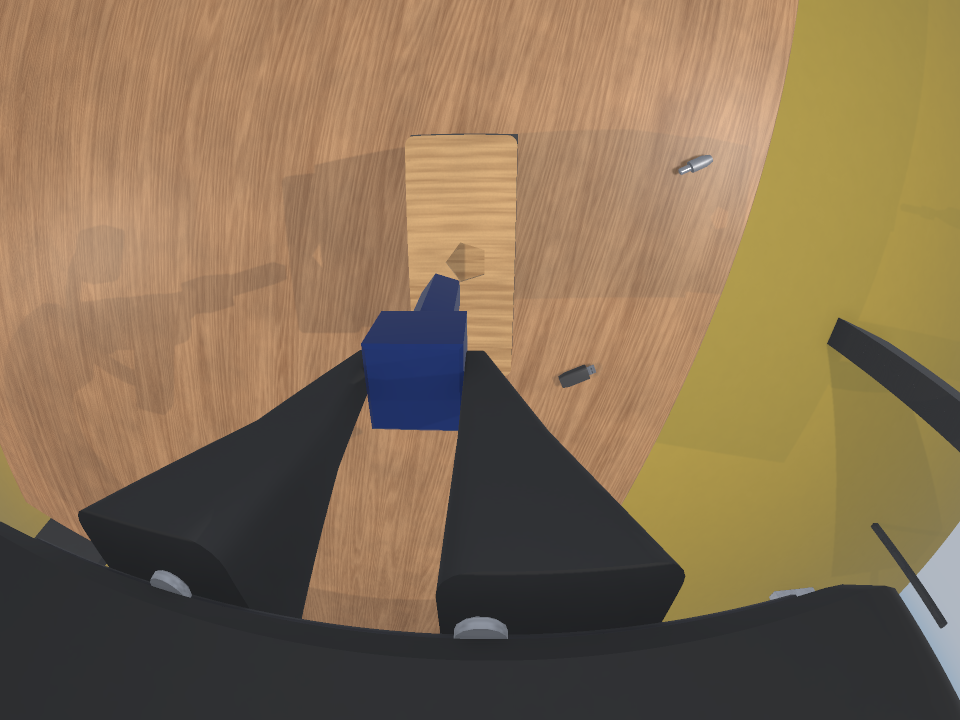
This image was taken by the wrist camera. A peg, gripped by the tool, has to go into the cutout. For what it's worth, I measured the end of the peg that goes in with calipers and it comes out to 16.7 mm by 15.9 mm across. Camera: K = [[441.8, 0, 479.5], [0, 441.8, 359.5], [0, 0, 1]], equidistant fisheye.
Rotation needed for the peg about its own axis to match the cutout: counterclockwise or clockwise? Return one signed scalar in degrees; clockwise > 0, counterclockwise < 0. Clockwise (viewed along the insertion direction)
0

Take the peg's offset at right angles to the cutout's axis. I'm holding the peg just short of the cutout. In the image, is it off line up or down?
down

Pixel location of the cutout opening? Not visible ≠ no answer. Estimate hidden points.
(467, 262)

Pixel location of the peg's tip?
(442, 292)

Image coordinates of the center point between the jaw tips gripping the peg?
(421, 358)

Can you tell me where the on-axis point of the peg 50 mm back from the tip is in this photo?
(428, 340)

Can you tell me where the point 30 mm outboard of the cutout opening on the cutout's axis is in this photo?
(464, 278)

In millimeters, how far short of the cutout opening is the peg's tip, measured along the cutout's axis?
Hard to tell from nearly end-on: probably 23 to 46 mm. A side view would help.

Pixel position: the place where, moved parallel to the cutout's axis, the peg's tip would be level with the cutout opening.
(448, 272)
